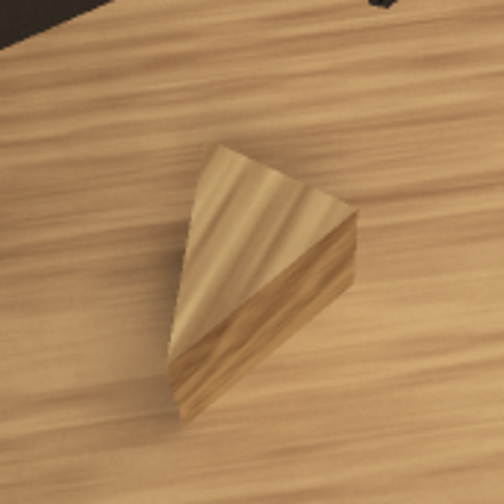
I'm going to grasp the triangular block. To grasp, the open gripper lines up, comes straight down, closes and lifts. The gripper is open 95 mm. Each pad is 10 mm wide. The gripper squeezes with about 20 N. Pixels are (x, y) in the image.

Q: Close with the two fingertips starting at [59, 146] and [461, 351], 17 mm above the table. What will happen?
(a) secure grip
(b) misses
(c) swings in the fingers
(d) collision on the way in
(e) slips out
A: a
